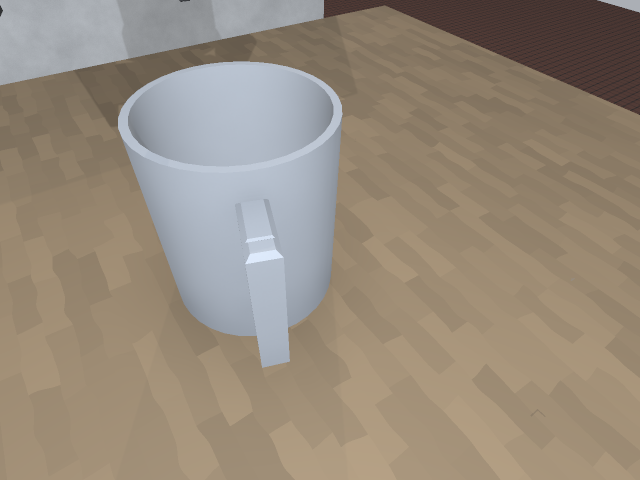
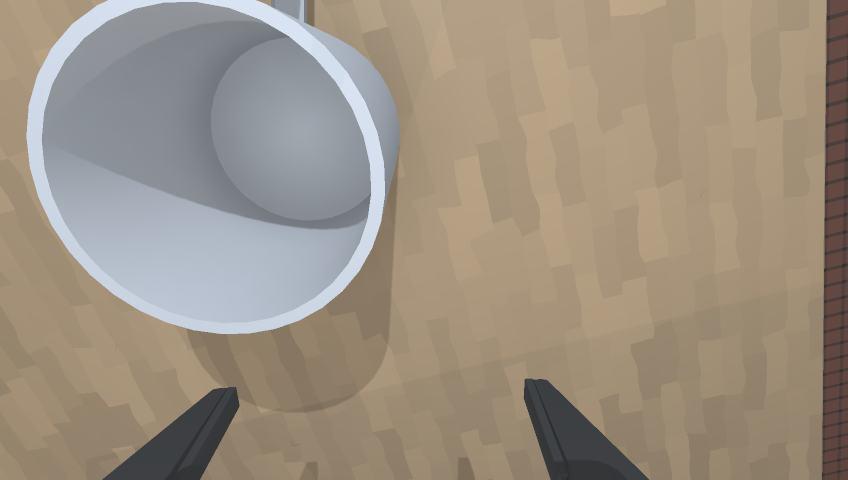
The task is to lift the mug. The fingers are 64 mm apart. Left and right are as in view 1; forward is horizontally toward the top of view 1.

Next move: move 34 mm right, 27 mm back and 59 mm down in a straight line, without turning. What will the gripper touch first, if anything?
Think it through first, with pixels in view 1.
Path of the gripper's tip: [95, 6] to [197, 171]
Height above the table: 129 mm to 70 mm
Nothing is in the way.
Answer: Nothing
